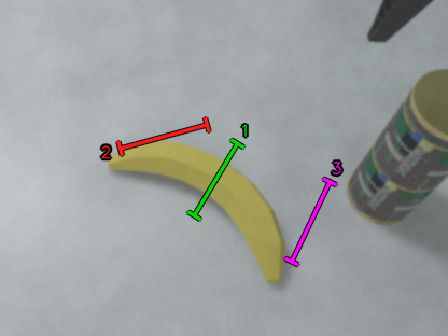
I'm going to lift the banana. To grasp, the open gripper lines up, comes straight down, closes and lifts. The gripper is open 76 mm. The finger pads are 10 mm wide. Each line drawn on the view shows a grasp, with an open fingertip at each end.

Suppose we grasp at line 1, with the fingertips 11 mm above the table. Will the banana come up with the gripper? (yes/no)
yes
